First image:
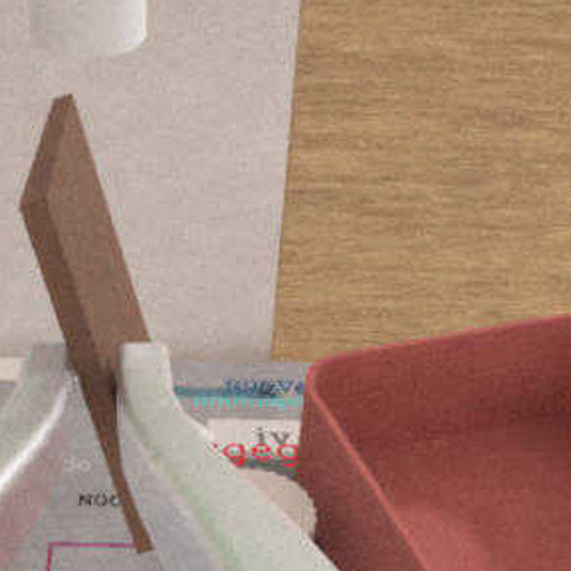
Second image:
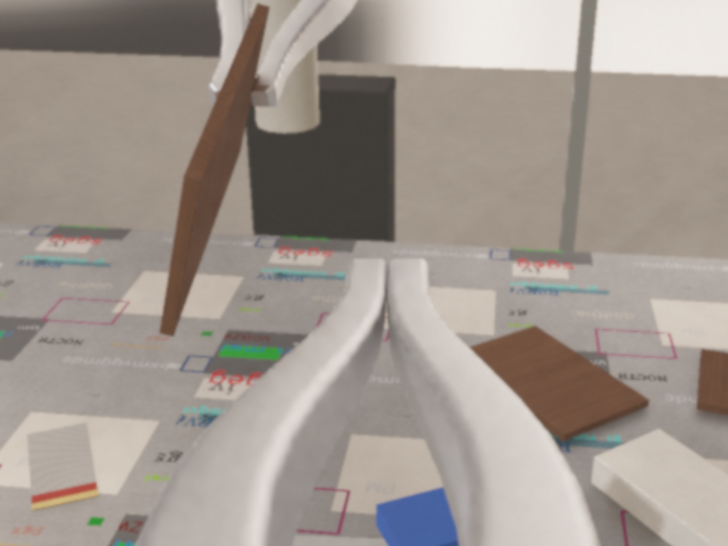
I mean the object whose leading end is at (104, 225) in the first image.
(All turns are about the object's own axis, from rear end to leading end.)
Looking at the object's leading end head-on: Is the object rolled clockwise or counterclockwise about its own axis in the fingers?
Clockwise

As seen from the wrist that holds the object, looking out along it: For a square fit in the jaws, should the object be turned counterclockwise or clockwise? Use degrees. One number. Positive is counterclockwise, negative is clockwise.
-17

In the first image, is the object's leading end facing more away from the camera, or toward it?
Away
